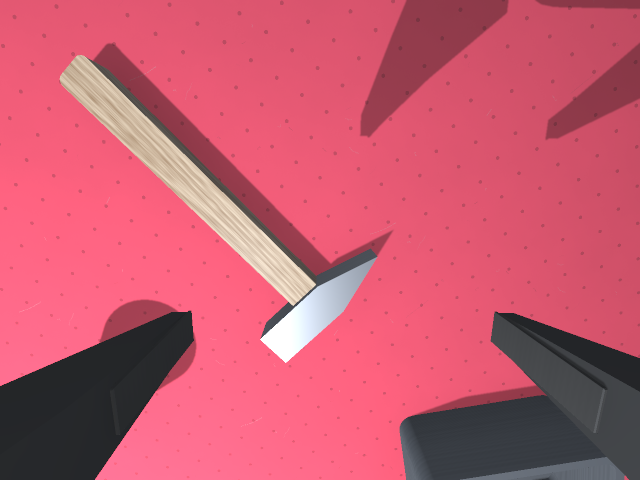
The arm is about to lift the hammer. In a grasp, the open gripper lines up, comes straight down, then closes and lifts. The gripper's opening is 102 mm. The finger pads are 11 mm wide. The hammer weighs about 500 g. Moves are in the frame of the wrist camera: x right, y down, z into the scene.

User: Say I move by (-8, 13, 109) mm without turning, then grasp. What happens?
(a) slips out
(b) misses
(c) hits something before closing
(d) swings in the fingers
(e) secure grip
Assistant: e

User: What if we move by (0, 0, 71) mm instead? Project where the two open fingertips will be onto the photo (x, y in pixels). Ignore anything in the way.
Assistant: (246, 289) and (420, 290)

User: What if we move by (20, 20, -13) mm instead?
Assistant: (242, 407) and (586, 406)

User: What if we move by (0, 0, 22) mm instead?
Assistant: (216, 309) and (460, 310)

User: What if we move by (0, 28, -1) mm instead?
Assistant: (191, 410) and (494, 409)
